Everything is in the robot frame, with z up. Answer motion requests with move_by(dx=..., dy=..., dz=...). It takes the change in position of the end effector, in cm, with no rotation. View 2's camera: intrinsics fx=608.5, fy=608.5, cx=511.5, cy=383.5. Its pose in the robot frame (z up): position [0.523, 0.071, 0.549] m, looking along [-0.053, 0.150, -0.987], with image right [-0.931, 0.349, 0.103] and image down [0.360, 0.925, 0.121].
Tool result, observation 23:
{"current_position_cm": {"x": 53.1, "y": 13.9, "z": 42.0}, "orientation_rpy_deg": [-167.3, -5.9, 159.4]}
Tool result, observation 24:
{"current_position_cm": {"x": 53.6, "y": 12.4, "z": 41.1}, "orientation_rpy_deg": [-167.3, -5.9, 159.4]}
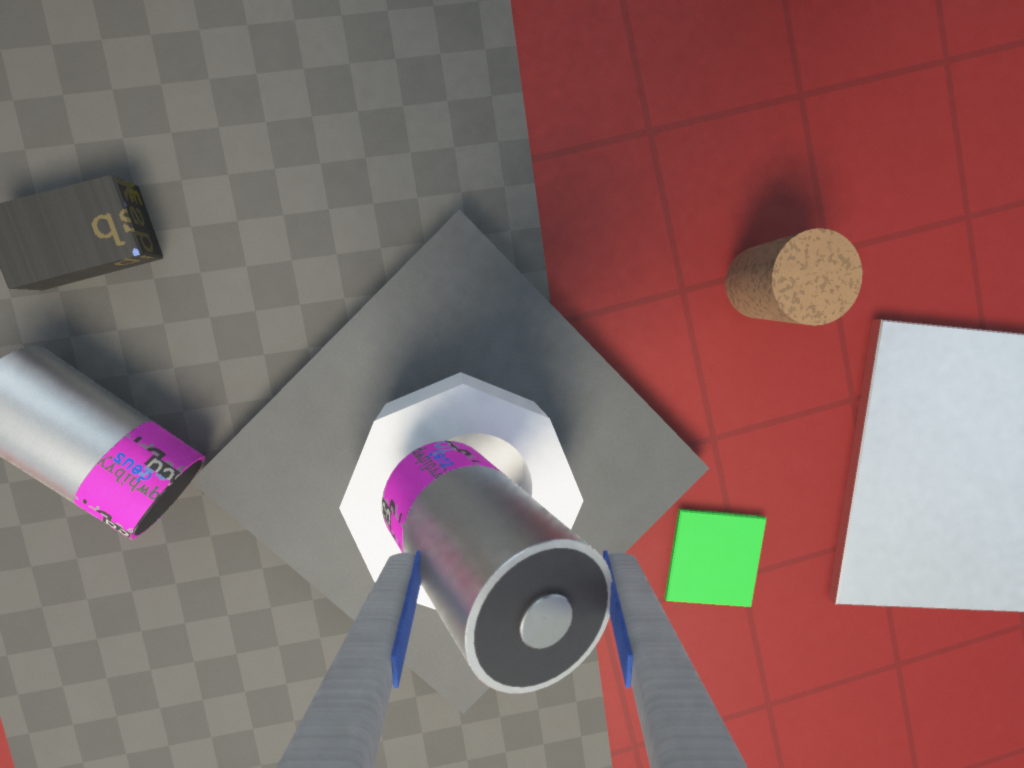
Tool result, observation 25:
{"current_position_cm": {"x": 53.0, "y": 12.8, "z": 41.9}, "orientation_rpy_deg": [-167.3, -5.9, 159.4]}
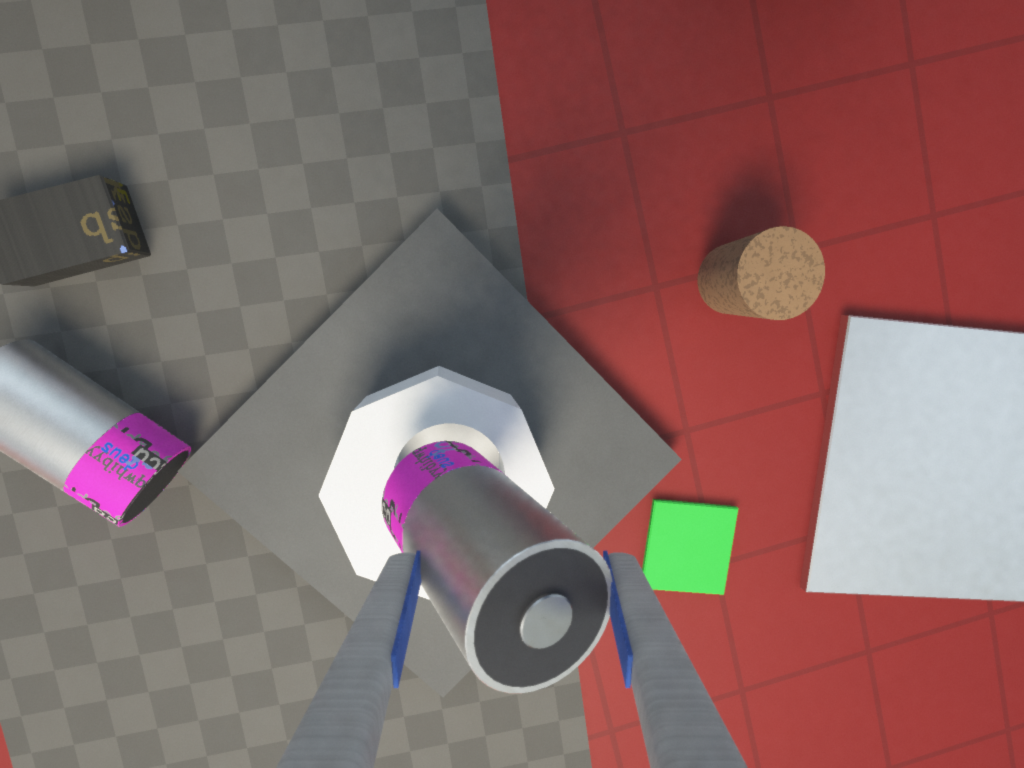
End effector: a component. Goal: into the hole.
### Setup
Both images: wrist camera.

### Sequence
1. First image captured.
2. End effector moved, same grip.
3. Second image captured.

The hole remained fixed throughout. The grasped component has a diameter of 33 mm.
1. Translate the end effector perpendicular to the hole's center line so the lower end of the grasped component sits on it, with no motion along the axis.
move_by(dx=-0.3, dy=0.1, dz=0.0)

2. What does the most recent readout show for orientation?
[-167.3, -5.9, 159.4]

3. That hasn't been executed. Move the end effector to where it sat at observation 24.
move_by(dx=0.6, dy=-0.4, dz=-0.8)
